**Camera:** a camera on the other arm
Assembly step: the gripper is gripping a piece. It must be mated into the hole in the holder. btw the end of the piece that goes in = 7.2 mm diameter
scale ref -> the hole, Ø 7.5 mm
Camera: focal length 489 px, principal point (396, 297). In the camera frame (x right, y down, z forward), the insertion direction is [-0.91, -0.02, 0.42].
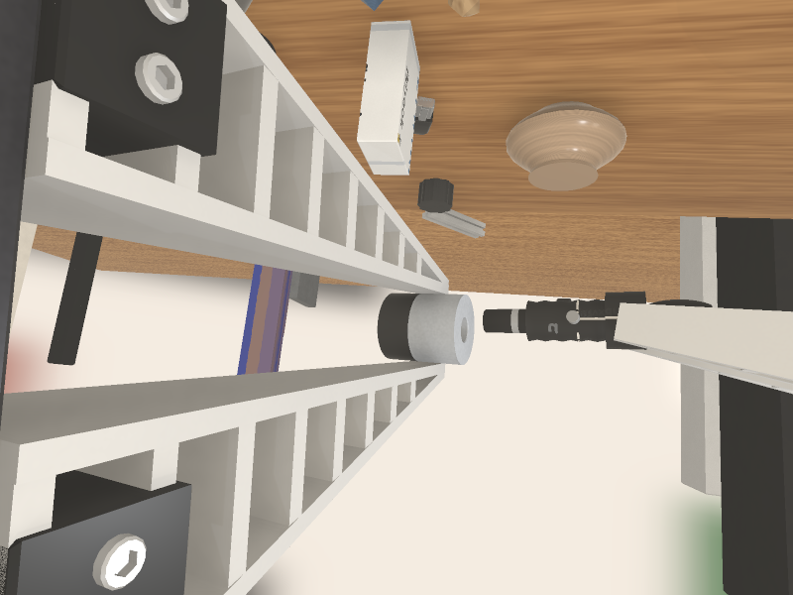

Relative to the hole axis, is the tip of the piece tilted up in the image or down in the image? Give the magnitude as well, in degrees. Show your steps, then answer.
Tip at (485, 321)
30 mm back along its center line: (591, 320)
If it were straight, that would be at (591, 325)
The difference has a component of 5.0 px up in the image
At about 3.58 px/mm, that's 5.0 / 3.58 = 1.4 mm
Its back end leans asin(1.4 / 30) = 3° that way, so its tip points down in the image
=> 3° down
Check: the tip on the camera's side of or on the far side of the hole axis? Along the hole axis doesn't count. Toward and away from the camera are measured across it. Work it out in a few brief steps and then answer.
Tip at (485, 321), hole at (464, 329)
Gap along the axis ≈ 4.6 mm
Pushed straight in, it lands at (470, 320)
Its miss has a component of 5.6 px away from the camera
Scale that way ≈ 0.93 px/mm
Offset = 5.6 / 0.93 = 6.0 mm
=> far side
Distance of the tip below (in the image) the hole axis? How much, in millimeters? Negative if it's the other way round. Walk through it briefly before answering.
Tip at (485, 321), hole at (464, 329)
Gap along the axis ≈ 4.6 mm
Pushed straight in, it lands at (470, 320)
Its miss has a component of 9.5 px up in the image
Scale that way ≈ 3.3 px/mm
Offset = 9.5 / 3.3 = 2.9 mm
=> -2.9
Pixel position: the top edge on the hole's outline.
(465, 317)
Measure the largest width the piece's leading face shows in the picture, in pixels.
23
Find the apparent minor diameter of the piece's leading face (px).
6
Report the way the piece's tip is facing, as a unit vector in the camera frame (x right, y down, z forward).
[-0.91, 0.02, 0.42]
